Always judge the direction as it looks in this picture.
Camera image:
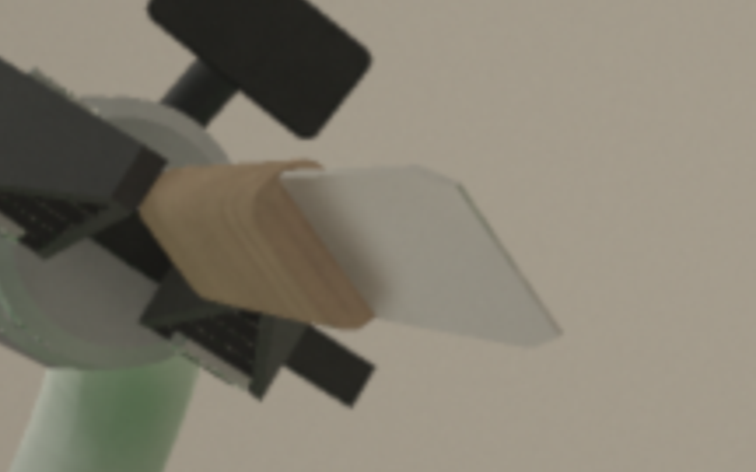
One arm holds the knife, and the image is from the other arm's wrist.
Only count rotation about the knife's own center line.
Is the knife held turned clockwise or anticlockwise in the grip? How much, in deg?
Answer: Clockwise, 19.8°
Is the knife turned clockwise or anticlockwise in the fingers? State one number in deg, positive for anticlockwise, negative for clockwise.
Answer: -19.8
